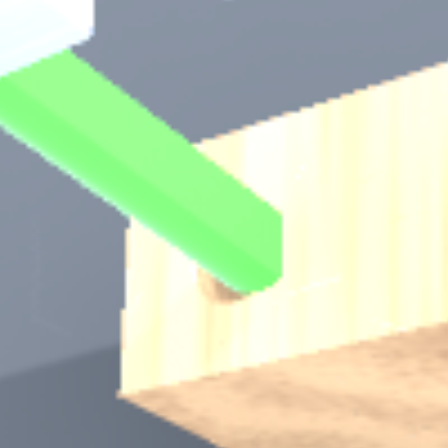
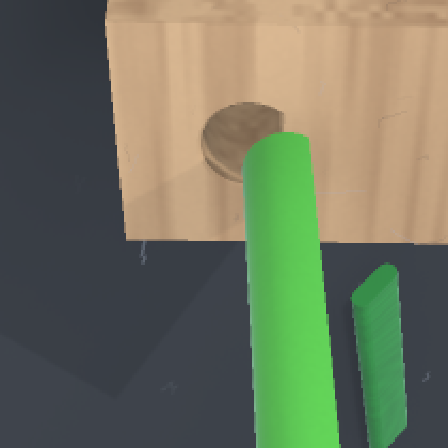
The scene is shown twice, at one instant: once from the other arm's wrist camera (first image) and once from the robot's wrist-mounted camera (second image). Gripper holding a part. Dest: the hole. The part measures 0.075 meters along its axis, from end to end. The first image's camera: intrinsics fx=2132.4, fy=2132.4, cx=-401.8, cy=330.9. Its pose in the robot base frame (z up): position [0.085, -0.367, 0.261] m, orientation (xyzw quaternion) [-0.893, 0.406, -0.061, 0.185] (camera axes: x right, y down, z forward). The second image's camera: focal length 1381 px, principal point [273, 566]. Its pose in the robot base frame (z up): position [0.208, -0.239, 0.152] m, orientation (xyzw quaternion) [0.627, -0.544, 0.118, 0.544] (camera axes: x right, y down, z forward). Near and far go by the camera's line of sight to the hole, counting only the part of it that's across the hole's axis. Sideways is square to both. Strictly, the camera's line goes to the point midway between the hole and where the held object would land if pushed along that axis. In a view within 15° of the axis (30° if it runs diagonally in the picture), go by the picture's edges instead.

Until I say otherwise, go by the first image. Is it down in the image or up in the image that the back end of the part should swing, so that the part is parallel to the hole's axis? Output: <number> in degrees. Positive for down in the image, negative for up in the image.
3
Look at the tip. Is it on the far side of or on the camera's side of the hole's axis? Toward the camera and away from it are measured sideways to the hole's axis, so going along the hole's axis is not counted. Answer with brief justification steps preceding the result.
The first image: tip at [258, 252], hole at [236, 253]
The second image: tip at [285, 168], hole at [249, 147]
Let g be the gap along the axis, d the offset away from the first image's camera, and s the offset downward in the first image
s ≈ -1.2 mm
In the first image it looks -1.6 mm out along the axis: 0.68 g + 0.73 d = -1.6
In the second image it looks 1.9 mm out along the axis: 0.62 g - 0.48 d + 0.62 s = 1.9
Solving: g = 1.5 mm, d = -3.6 mm
Answer: camera's side
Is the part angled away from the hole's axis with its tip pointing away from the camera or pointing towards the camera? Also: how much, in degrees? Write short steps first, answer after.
Tip at [258, 252]
30 mm back along its center line: [60, 106]
If it were straight, that would be at [44, 122]
The difference has a component of 4.2 px towards the camera
At about 7.98 px/mm, that's 4.2 / 7.98 = 0.5 mm
Its back end leans asin(0.5 / 30) = 1° that way, so its tip points away from the camera
Answer: 1° away
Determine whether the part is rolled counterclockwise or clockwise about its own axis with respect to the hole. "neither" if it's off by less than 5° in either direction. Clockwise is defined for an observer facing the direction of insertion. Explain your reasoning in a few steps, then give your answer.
Across its tip, its midline runs from [227, 260] to [290, 242]
Matched to the hole, that would run from [227, 259] to [290, 244]
So it's rolled about 3° counterclockwise
Answer: neither
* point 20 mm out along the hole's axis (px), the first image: [99, 172]
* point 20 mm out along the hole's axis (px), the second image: [245, 295]
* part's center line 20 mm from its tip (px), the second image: [296, 312]
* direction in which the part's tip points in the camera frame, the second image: [-0.04, -0.80, 0.60]
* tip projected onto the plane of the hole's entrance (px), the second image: [285, 158]
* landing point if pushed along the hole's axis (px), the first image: [268, 257]
